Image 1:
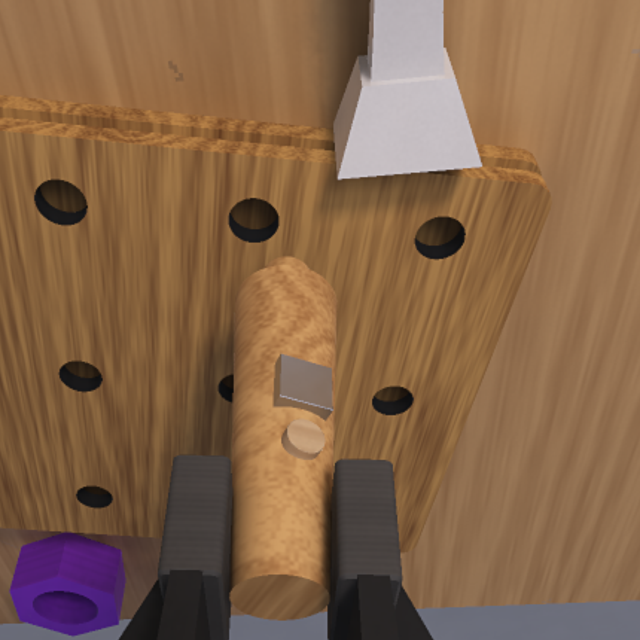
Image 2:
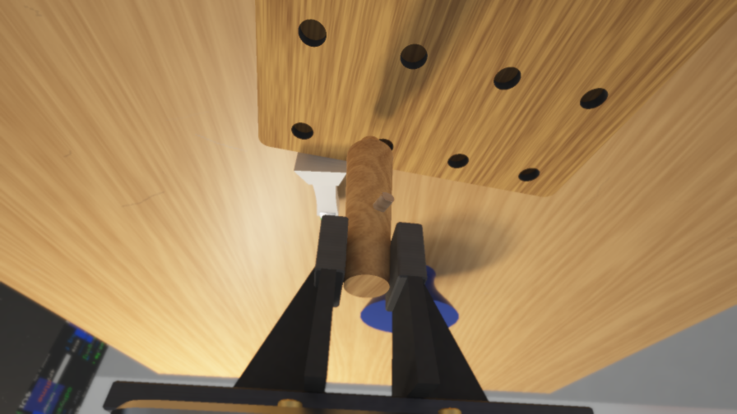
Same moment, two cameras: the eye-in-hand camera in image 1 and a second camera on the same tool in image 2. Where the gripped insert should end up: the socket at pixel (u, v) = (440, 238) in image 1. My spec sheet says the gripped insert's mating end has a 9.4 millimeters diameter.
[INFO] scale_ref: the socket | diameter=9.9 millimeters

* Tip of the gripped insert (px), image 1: (286, 274)
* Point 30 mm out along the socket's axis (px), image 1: (462, 338)
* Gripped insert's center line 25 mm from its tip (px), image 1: (284, 369)
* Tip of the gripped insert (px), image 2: (370, 144)
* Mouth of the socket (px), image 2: (302, 131)
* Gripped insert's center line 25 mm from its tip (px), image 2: (369, 185)
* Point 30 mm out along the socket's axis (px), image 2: (291, 182)
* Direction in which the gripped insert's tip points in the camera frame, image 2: [0.02, -0.75, 0.66]
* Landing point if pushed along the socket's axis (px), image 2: (370, 132)
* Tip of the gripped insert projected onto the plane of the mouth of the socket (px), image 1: (286, 253)
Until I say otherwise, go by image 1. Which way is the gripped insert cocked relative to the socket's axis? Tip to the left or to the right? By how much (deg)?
1.4° right
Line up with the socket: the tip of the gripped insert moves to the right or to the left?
Right
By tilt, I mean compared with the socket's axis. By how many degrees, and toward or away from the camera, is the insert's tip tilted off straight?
4.2 degrees, toward the camera.
